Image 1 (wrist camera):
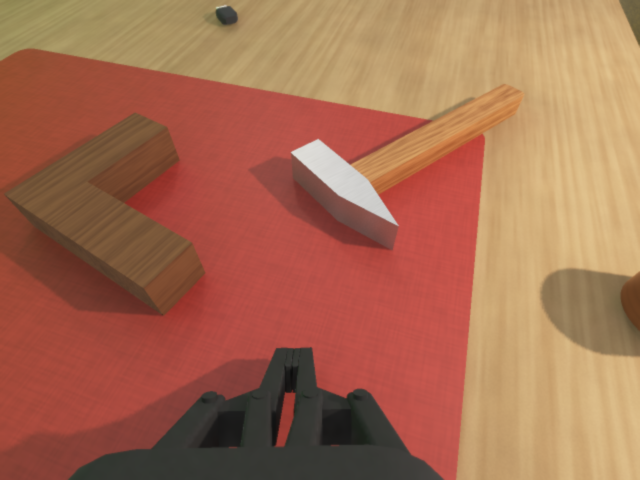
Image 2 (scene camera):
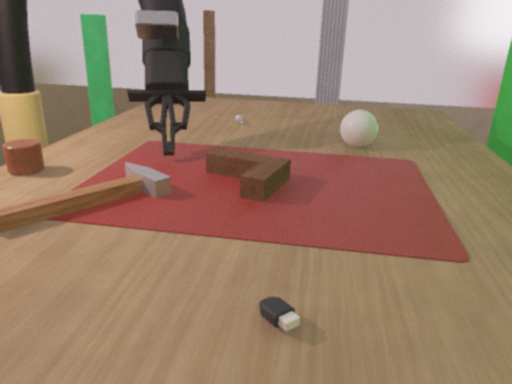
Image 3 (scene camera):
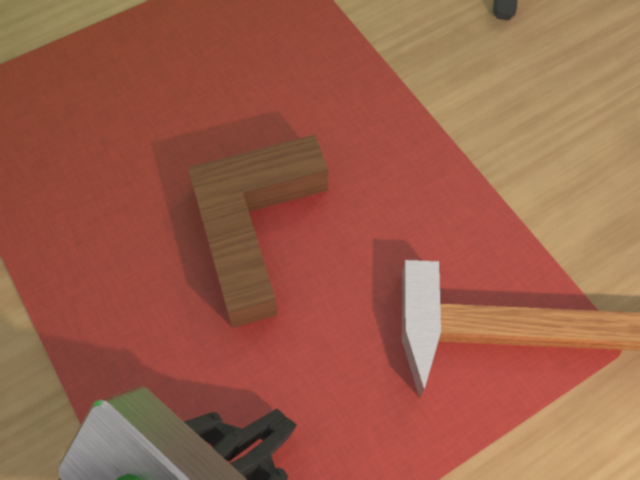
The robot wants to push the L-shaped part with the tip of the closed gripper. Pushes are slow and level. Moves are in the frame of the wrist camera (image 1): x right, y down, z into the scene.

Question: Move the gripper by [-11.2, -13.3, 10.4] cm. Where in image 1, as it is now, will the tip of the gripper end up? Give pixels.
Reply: [144, 121]

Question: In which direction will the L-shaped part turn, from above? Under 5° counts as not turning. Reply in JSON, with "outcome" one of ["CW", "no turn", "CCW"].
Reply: {"outcome": "CCW"}
